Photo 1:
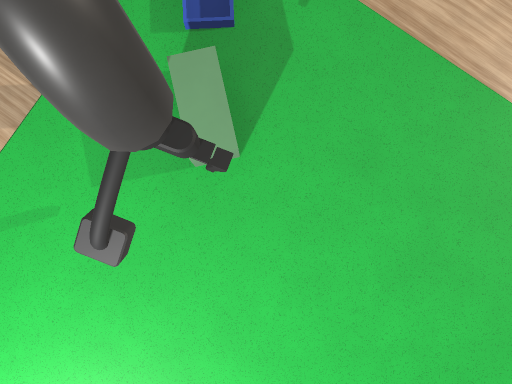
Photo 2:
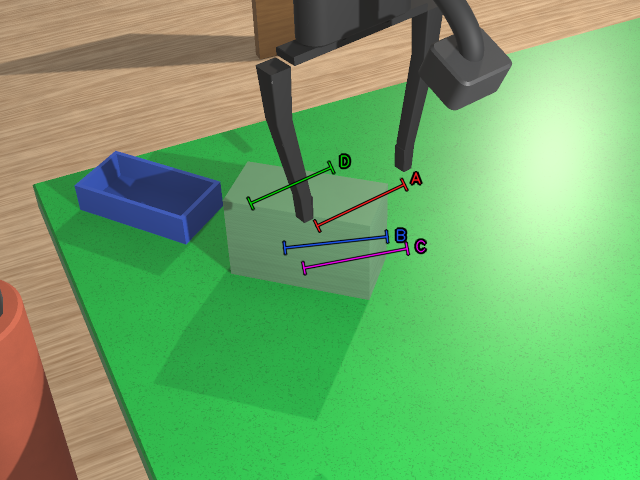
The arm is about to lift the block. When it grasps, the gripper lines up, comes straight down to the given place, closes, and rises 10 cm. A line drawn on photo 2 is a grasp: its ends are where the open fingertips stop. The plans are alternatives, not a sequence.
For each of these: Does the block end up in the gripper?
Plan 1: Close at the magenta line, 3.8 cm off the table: No
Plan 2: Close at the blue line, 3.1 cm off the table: No
